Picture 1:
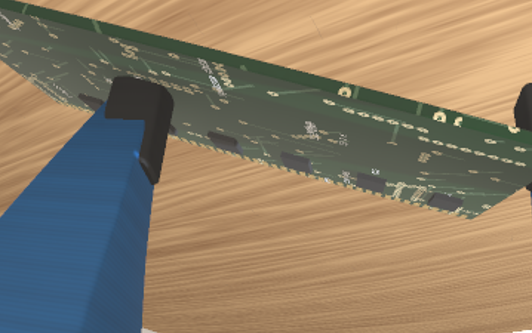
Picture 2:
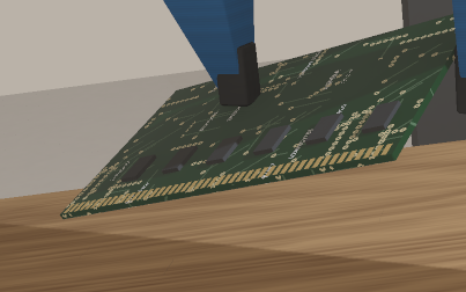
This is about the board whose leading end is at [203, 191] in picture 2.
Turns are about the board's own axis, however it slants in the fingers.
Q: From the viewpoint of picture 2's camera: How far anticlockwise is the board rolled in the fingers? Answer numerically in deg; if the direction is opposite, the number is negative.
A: +14

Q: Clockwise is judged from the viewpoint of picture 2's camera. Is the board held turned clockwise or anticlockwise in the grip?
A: Anticlockwise

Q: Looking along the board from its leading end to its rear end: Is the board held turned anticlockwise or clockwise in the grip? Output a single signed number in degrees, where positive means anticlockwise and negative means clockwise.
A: +14

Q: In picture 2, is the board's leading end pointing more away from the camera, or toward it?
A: Toward

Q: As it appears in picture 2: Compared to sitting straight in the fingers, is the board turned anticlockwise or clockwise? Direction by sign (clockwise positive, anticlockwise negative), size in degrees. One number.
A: -14
